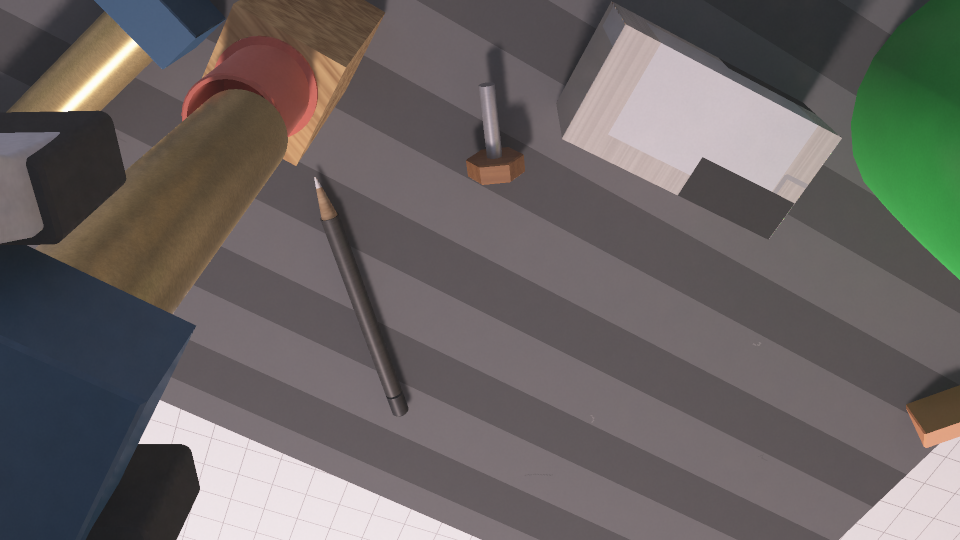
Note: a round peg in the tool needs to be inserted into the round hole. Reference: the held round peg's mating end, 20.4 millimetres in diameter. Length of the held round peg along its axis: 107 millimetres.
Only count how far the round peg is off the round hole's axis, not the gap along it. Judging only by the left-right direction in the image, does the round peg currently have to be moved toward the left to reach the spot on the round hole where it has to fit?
Yes

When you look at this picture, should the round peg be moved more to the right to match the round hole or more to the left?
left

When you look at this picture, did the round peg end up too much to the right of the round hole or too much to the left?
right
